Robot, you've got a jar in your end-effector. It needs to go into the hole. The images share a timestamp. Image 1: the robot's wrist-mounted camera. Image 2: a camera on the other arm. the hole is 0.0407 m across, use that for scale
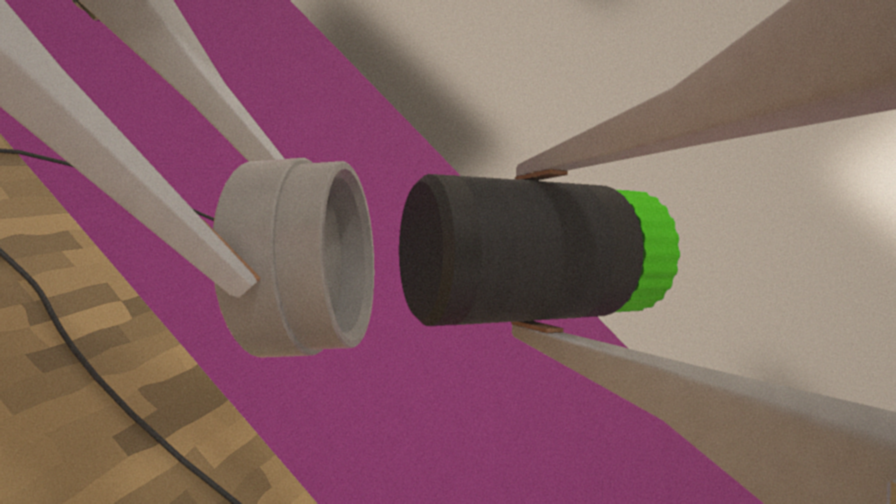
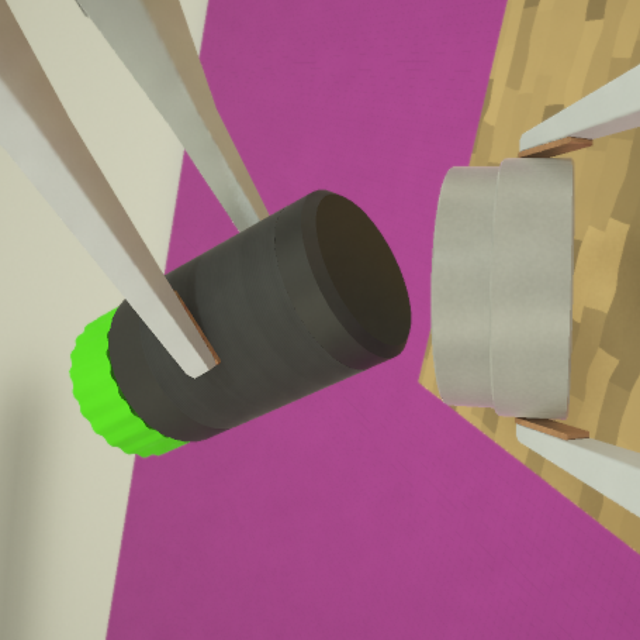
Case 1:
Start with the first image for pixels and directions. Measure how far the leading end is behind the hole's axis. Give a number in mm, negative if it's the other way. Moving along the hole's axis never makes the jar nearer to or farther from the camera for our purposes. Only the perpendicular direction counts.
-3.4
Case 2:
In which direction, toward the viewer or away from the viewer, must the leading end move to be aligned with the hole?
away
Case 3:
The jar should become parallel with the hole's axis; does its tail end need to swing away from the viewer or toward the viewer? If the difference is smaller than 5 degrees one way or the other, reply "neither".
toward
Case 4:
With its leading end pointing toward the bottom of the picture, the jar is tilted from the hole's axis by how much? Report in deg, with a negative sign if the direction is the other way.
-3
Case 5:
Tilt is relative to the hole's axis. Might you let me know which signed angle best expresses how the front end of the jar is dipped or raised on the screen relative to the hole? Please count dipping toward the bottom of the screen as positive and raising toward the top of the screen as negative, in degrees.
-3°
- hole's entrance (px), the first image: (352, 254)
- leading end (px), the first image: (418, 250)
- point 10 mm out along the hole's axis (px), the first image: (390, 252)
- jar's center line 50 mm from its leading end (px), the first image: (580, 250)
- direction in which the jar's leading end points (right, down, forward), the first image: [-0.93, 0.00, -0.38]
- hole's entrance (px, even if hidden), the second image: (451, 285)
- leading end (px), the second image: (367, 268)
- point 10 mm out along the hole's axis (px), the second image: (404, 284)
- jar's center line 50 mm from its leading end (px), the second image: (193, 355)
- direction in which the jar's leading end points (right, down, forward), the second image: [0.85, -0.40, -0.35]
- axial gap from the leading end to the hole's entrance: 17.9 mm
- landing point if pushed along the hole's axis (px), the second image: (451, 270)
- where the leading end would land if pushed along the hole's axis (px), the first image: (349, 253)
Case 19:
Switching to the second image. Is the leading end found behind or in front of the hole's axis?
in front
